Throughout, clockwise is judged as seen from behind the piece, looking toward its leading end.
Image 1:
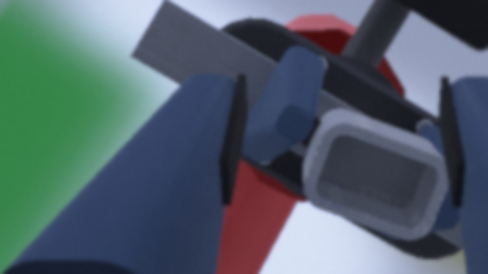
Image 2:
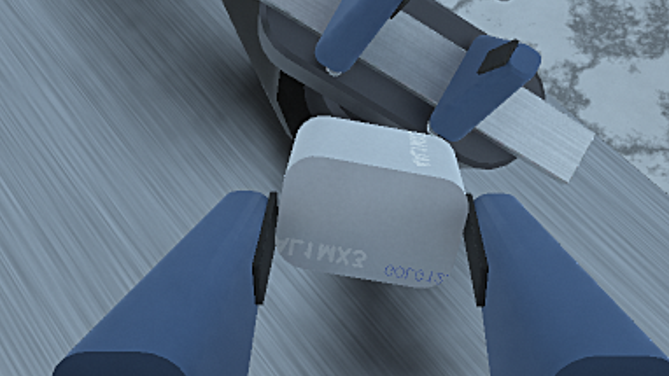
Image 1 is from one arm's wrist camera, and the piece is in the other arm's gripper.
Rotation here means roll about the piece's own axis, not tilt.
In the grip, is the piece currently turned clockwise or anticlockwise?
Clockwise

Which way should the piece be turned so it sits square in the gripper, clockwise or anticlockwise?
Anticlockwise
